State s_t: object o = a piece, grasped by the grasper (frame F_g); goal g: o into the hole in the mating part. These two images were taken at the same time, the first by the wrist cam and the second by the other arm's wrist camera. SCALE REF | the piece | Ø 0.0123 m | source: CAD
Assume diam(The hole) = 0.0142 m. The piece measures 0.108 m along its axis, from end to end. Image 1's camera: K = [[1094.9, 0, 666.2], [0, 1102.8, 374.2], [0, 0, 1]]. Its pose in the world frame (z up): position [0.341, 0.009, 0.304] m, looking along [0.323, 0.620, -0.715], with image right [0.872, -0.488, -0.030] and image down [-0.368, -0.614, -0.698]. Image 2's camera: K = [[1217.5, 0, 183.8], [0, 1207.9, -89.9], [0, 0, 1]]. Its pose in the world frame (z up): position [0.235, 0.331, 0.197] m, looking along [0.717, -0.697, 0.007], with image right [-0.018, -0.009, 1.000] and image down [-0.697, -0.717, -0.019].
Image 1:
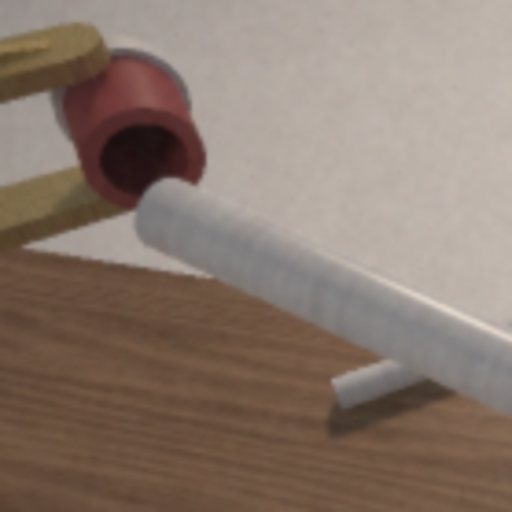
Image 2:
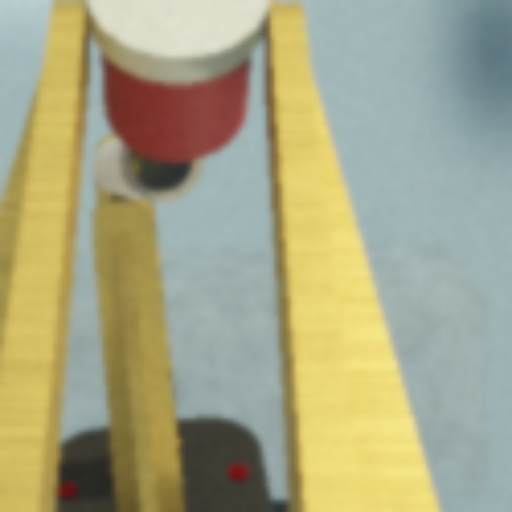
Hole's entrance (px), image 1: (145, 160)
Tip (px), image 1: (164, 213)
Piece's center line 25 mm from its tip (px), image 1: (283, 267)
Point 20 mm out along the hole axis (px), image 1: (170, 224)
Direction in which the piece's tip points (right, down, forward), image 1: [-0.89, -0.39, 0.26]
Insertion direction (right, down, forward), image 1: [-0.49, -0.63, 0.60]
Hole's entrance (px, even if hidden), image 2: (175, 101)
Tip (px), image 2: (161, 159)
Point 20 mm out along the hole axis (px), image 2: (174, 181)
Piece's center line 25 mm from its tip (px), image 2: (147, 162)
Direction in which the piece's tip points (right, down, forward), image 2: [0.11, -0.22, -0.97]
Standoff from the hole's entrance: 1.4 cm
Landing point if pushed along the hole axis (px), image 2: (162, 103)
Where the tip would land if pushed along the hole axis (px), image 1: (147, 170)
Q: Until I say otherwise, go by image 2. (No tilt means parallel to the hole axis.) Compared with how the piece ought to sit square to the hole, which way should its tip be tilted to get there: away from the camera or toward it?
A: Away from the camera
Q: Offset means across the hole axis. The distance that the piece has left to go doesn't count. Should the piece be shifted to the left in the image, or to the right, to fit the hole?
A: It should be shifted to the right.
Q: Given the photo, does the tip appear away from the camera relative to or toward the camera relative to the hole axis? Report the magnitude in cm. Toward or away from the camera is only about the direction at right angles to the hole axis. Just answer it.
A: 0.0 cm
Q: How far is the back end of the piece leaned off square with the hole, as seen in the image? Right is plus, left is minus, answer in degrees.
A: -5.7°
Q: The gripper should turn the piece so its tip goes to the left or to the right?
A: So the tip goes to the left.
